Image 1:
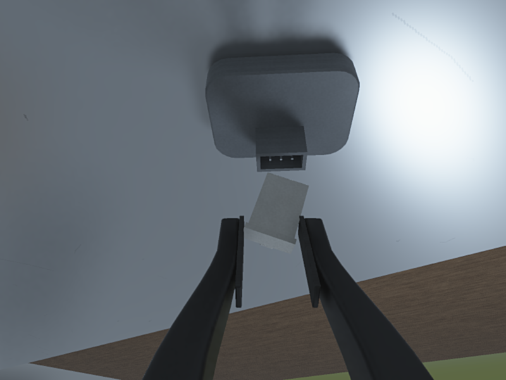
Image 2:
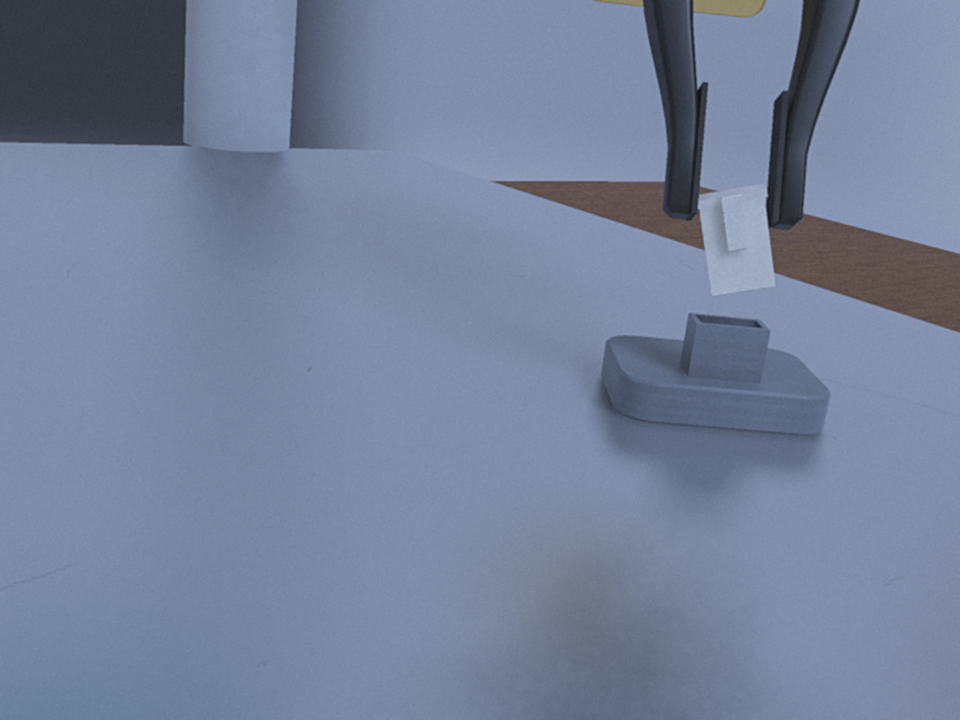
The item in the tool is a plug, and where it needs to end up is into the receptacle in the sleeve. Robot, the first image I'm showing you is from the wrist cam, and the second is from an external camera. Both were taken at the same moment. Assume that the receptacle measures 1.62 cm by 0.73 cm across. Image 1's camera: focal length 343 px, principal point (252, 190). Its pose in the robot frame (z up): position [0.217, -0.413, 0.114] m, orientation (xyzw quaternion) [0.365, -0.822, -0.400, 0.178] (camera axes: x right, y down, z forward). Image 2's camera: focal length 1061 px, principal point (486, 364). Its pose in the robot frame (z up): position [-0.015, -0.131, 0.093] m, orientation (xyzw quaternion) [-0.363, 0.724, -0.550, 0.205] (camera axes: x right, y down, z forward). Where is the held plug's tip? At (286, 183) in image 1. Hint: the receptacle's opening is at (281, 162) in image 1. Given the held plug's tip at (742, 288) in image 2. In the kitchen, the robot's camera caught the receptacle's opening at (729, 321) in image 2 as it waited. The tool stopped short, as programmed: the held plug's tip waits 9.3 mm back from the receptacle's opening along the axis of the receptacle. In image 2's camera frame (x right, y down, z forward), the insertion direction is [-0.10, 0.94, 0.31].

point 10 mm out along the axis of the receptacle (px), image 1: (282, 182)
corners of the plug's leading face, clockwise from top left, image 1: (267, 171), (309, 185), (304, 195), (265, 182)
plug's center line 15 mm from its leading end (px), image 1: (275, 216)
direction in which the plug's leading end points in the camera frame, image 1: [0.30, -0.76, 0.58]
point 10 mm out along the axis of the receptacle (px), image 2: (735, 283)
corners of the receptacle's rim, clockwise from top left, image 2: (695, 314), (755, 320), (763, 328), (701, 322)
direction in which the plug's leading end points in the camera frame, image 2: [0.20, 0.93, 0.31]
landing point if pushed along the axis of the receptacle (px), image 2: (736, 323)
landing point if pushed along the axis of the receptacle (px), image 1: (285, 165)
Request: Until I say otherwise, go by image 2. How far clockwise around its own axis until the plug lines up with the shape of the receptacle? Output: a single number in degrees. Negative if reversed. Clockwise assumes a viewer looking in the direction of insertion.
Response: -10
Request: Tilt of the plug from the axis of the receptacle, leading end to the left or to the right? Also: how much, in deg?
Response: right, 17°
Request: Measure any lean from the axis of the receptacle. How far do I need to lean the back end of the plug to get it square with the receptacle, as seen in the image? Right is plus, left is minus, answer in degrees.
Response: 17°
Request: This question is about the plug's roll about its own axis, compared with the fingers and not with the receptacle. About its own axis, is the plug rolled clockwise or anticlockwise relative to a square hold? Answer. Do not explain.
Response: clockwise
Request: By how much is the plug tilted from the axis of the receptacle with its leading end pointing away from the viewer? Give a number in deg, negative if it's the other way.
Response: 5
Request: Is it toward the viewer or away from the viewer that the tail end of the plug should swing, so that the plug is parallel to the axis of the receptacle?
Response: away
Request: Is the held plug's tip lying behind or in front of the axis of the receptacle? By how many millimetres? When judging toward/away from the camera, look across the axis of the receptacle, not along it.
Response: in front, 1.1 mm
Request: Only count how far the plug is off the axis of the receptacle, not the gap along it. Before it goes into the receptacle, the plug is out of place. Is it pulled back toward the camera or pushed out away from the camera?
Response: Pulled back
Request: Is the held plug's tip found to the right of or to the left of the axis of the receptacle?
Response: right
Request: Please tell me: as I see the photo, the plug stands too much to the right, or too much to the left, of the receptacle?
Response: Too much to the right
